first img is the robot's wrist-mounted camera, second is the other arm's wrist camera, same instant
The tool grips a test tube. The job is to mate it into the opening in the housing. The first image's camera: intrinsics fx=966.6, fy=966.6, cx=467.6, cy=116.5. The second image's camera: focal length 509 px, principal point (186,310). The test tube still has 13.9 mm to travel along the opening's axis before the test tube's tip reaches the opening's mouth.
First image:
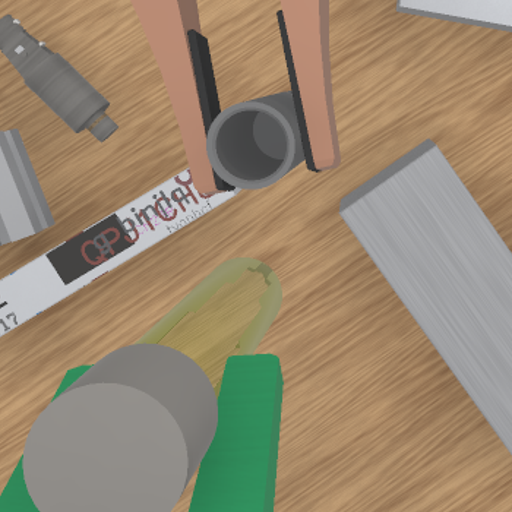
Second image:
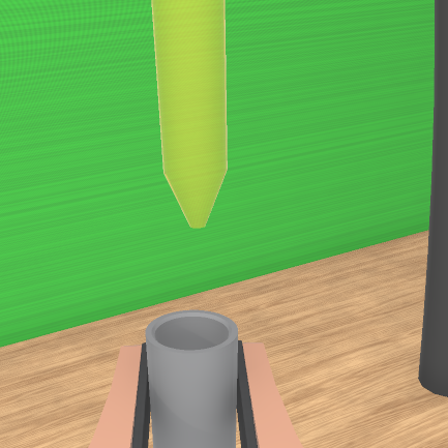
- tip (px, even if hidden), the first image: (255,280)
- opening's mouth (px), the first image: (250,145)
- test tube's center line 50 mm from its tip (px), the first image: (194,355)
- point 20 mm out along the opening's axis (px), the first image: (229,156)
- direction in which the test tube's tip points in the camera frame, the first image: [-0.04, -0.05, 1.00]
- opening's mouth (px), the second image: (191,329)
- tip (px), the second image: (197,225)
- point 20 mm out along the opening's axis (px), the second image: (189,232)
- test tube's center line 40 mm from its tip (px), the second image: (189,29)
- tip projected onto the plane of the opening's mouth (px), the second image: (198,281)
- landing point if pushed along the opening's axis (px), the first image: (268,264)
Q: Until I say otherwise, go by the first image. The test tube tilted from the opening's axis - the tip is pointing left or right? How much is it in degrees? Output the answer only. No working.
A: left, 1°
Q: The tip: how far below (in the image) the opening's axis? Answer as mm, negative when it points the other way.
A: 25.1
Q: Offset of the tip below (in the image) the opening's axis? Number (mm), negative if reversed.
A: 25.1
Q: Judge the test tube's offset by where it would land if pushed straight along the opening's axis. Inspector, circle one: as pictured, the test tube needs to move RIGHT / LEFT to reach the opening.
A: Left
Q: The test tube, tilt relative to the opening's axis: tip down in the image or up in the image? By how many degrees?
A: down, 1°
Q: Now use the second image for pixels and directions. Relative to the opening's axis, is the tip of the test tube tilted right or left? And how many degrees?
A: right, 1°
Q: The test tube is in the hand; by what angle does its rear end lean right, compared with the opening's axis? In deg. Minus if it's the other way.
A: -1
